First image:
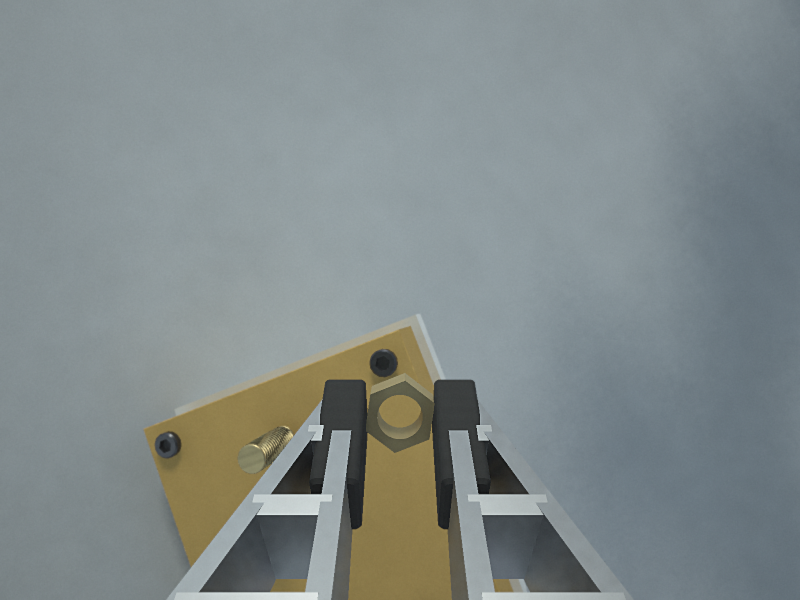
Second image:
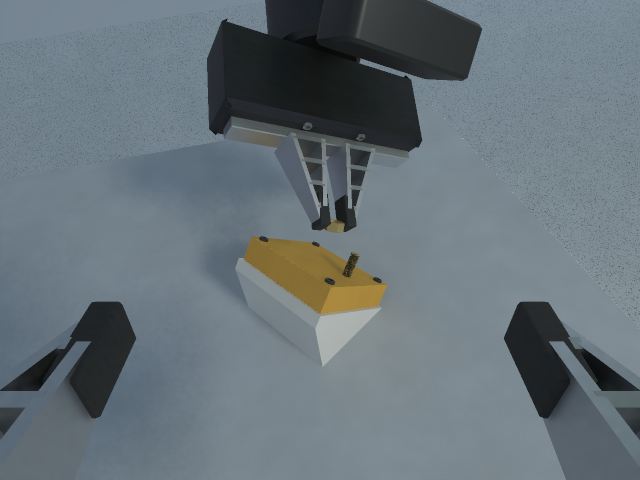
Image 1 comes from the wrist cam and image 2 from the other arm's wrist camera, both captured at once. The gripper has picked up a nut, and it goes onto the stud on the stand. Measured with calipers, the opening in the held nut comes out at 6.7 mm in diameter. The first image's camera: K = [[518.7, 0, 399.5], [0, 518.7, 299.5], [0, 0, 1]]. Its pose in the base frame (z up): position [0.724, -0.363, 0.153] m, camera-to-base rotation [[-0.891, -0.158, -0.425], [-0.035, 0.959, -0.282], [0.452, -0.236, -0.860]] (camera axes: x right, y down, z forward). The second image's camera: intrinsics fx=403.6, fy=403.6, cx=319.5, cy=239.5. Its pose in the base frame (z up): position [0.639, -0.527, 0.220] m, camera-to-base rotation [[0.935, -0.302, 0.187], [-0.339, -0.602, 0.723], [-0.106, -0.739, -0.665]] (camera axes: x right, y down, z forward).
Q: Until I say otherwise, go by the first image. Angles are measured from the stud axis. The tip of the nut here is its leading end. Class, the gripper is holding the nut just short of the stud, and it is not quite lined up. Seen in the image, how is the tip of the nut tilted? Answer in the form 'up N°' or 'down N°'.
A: up 5.5°

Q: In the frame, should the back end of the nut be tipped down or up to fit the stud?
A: up

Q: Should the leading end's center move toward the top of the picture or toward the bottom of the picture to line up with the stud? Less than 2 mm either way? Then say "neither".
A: down

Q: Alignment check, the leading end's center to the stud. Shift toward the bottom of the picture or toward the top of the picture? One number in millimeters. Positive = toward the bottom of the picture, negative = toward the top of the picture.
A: 13.9

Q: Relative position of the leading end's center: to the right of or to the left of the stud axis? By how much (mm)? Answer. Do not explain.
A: right, 31.6 mm

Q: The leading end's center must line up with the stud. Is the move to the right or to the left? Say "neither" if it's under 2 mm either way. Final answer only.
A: left

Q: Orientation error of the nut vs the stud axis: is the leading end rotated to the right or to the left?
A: left

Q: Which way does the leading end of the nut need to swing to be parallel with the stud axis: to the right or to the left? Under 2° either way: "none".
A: right
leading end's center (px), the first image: (399, 406)
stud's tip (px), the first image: (251, 459)
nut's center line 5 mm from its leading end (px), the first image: (399, 416)
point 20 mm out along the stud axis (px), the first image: (191, 498)
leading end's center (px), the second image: (332, 230)
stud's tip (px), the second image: (355, 253)
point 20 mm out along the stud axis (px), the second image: (368, 223)
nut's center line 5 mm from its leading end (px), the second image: (334, 221)
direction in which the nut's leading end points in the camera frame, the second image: [-0.17, 0.96, 0.21]
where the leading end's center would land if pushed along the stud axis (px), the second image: (324, 252)
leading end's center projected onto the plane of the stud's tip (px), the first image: (412, 392)

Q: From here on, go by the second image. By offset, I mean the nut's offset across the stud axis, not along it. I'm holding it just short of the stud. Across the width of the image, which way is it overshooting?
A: To the left.
